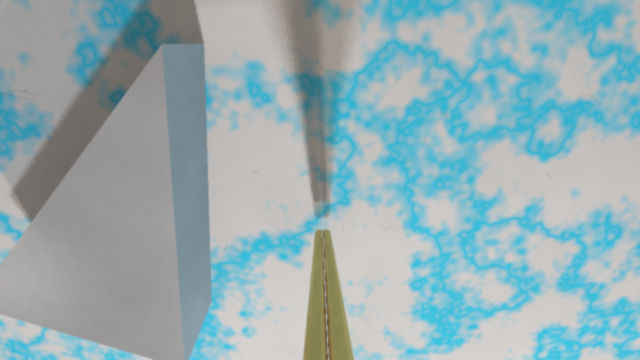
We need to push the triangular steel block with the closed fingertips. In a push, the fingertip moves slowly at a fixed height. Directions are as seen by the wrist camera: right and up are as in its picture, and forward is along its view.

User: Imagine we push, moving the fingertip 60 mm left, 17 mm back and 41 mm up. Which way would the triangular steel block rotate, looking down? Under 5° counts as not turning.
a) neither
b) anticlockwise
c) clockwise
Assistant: b
